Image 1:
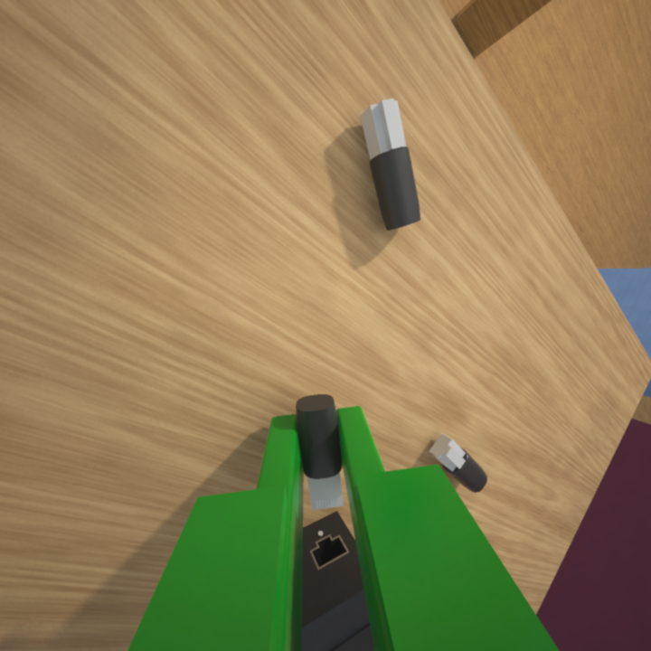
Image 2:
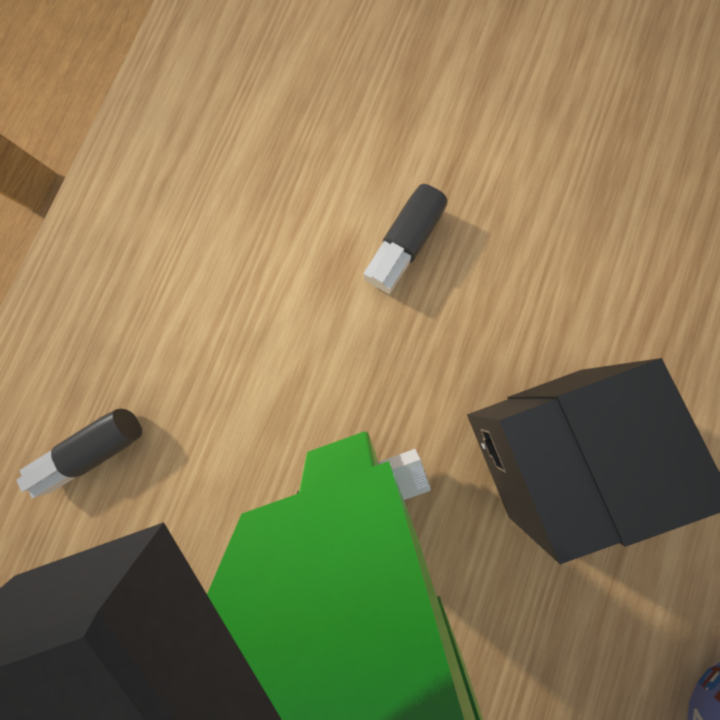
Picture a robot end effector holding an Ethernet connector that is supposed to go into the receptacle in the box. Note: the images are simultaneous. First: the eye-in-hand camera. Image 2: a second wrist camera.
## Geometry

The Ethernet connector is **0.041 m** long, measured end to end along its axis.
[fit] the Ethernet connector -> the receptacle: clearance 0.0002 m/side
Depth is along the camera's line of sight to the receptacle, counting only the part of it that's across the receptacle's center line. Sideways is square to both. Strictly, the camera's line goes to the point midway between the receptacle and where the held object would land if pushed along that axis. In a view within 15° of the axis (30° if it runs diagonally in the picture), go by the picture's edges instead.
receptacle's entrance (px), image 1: [329, 551]
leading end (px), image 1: [327, 501]
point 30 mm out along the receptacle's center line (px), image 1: [320, 487]
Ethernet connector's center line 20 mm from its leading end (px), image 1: [321, 455]
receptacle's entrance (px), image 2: [492, 449]
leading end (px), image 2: [423, 469]
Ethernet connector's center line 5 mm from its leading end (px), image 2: [408, 474]
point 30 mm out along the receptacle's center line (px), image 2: [404, 482]
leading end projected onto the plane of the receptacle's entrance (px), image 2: [490, 444]
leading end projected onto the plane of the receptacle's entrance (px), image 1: [333, 549]

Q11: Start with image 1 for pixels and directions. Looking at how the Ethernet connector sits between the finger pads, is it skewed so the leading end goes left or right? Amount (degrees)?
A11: 0 degrees

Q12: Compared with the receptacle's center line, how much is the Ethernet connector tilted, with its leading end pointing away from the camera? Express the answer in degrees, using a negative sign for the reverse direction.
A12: 0

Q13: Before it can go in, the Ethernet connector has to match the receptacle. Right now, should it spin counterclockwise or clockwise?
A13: counterclockwise
